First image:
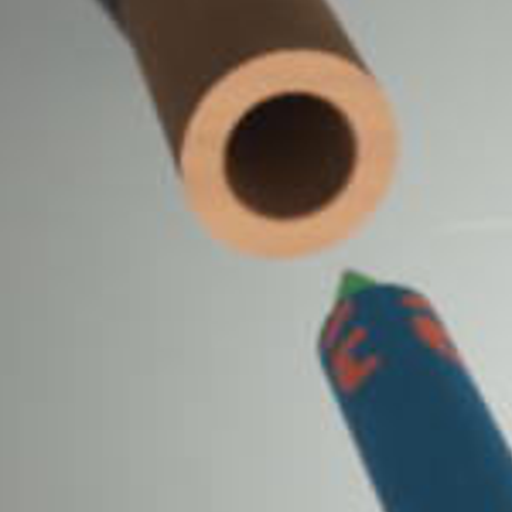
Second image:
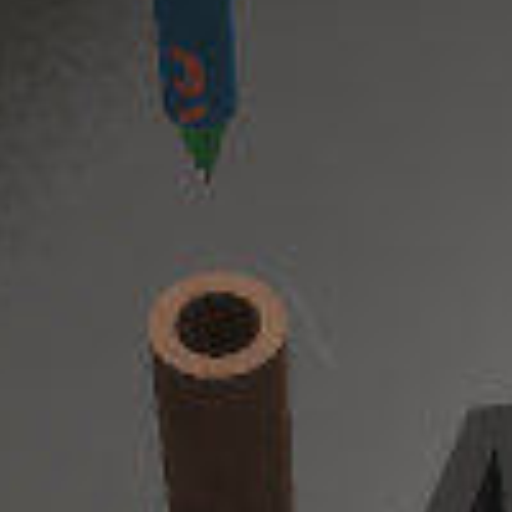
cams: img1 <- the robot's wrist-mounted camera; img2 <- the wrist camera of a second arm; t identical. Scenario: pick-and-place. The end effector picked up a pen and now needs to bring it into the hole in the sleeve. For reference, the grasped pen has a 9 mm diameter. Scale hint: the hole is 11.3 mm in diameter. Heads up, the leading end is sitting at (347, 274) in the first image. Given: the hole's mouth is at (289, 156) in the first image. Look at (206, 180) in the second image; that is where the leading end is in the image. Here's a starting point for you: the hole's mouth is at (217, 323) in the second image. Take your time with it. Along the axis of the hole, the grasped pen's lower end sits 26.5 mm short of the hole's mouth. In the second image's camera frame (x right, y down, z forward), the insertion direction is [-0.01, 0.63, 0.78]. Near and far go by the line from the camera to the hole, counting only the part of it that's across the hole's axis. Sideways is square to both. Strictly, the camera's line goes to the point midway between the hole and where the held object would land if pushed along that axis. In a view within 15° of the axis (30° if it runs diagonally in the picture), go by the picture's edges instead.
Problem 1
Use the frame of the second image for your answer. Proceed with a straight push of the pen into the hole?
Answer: Yes. It's lined up and straight, so push it straight in.
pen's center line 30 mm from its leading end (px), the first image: (429, 443)
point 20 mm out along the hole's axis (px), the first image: (330, 242)
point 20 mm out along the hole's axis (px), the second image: (209, 218)
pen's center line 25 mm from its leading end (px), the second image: (195, 24)
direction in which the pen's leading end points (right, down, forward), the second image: [-0.01, 0.63, 0.77]
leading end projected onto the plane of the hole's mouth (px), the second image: (217, 323)
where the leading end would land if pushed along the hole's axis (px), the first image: (290, 157)
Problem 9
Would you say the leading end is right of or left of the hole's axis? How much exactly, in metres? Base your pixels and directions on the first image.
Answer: right, 0.0001 m
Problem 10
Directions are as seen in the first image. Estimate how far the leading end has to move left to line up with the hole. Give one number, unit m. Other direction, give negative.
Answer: +0.0001
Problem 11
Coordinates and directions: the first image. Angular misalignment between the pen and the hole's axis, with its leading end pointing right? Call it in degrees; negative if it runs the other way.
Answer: +0.1
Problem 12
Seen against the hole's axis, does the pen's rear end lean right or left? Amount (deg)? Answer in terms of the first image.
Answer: left, 0.1 degrees
